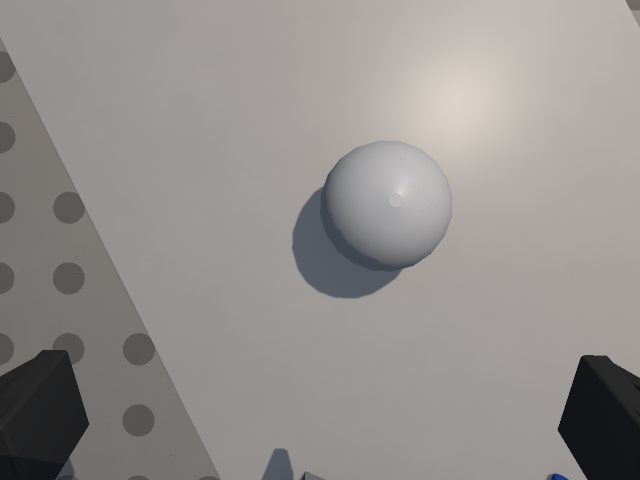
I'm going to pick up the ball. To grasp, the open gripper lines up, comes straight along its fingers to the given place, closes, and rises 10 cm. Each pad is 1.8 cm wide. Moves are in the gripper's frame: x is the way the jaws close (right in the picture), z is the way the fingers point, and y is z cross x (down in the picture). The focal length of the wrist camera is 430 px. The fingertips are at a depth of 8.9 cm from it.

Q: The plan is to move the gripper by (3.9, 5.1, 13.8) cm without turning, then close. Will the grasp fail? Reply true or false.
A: true
